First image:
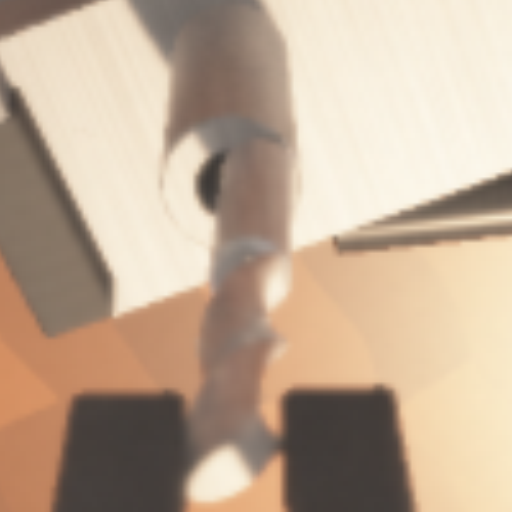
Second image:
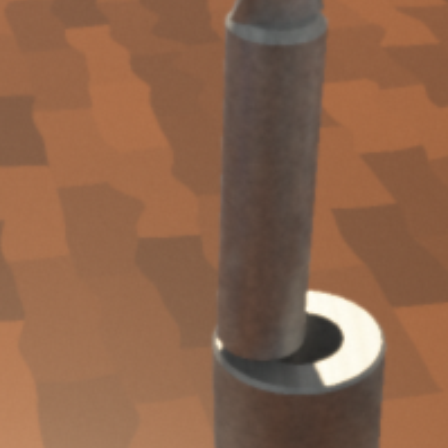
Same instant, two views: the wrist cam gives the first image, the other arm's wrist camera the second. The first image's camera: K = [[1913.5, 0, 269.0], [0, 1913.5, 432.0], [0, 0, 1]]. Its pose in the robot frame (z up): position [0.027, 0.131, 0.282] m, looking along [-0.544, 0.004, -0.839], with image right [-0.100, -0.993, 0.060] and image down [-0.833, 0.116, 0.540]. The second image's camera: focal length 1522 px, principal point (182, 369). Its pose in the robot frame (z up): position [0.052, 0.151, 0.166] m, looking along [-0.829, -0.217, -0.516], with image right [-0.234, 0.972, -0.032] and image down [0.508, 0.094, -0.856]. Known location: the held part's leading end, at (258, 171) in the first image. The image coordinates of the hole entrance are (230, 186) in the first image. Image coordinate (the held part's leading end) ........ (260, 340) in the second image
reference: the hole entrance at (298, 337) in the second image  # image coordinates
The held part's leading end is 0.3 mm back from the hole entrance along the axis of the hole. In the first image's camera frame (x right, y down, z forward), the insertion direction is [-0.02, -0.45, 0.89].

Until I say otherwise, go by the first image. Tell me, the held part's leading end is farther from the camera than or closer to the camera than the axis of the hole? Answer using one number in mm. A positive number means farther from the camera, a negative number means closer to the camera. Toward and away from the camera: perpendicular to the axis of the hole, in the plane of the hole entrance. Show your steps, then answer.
The first image: leading end at (258, 171), hole at (230, 186)
The second image: leading end at (260, 340), hole at (298, 337)
Let g be the gap along the axis, d the offset away from the first image's camera, and s the offset to the right in the first image
s ≈ 2.9 mm
In the first image it looks -1.5 mm out along the axis: 0.33 g + 0.94 d - 0.02 s = -1.5
In the second image it looks -0.3 mm out along the axis: 0.8 g + 0.58 d + 0.15 s = -0.3
Solving: g = 0.3 mm, d = -1.6 mm
=> -1.6
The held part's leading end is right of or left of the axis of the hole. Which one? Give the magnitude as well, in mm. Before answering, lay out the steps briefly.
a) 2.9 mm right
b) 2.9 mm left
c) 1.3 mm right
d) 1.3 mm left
Leading end at (258, 171), hole at (230, 186)
Gap along the axis ≈ 0.3 mm
Pushed straight in, it lands at (258, 170)
Its miss has a component of 28.4 px right
Scale that way ≈ 9.66 px/mm
Offset = 28.4 / 9.66 = 2.9 mm
=> a
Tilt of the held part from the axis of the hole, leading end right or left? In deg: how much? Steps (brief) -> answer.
Leading end at (258, 171)
50 mm back along its center line: (240, 371)
If it were straight, that would be at (267, 374)
The difference has a component of 26.6 px left
At about 12.53 px/mm, that's 26.6 / 12.53 = 2.1 mm
Its rear end leans asin(2.1 / 50) = 2° that way, so its leading end points right
=> Right, 2 deg
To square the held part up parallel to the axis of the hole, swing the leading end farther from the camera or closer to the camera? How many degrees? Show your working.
If it were straight, the held part would be seen about 19° from end-on
It's seen about 19° from end-on
Its rear end leans 19 - 19 = 0°
=> 0 deg
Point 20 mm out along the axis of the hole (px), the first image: (230, 256)
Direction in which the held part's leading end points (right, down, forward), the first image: [0.02, -0.44, 0.90]
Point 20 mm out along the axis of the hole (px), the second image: (303, 130)
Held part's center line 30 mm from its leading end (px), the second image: (277, 14)
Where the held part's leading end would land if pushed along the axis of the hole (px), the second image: (260, 342)
